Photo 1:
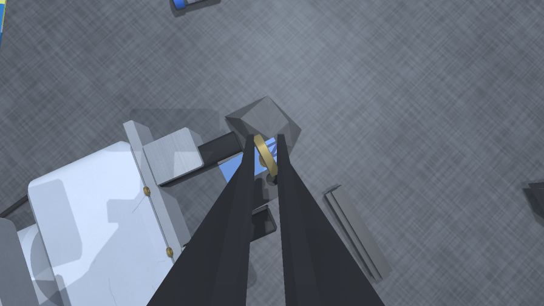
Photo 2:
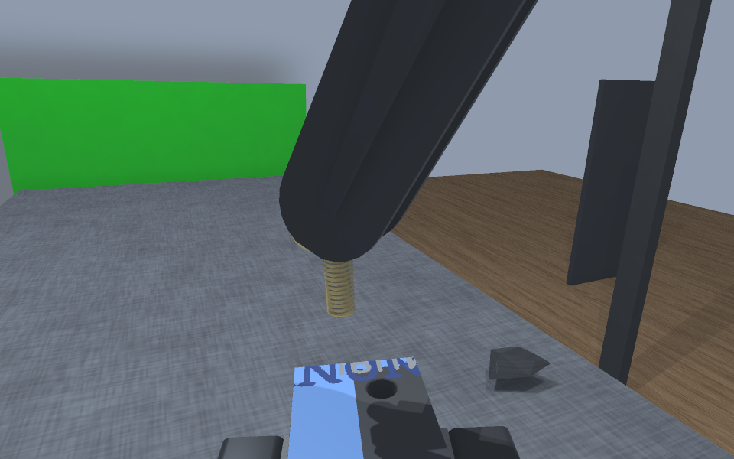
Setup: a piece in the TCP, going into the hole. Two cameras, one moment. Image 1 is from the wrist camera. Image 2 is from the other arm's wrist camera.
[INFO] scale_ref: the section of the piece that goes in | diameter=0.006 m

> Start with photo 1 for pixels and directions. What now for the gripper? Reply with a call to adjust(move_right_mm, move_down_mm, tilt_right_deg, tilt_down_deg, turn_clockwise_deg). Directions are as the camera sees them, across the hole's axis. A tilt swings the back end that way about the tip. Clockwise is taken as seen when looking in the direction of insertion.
adjust(3.8, 6.9, 0, 0, 0)
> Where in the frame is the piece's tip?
(265, 161)
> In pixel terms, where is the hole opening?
(273, 178)
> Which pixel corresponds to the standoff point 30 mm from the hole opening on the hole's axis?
(274, 174)
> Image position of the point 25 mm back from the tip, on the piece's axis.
(265, 153)
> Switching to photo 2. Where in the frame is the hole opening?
(381, 387)
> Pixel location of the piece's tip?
(341, 311)
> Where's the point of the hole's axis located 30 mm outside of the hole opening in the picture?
(377, 261)
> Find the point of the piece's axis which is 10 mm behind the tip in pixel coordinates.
(338, 266)
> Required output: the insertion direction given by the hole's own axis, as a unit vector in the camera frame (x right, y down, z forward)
[0.04, 0.95, 0.29]
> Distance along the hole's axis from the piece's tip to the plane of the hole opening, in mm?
19.6 mm
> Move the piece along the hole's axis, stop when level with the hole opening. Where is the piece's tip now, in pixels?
(346, 391)
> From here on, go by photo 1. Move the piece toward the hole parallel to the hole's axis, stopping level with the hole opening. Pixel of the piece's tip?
(265, 165)
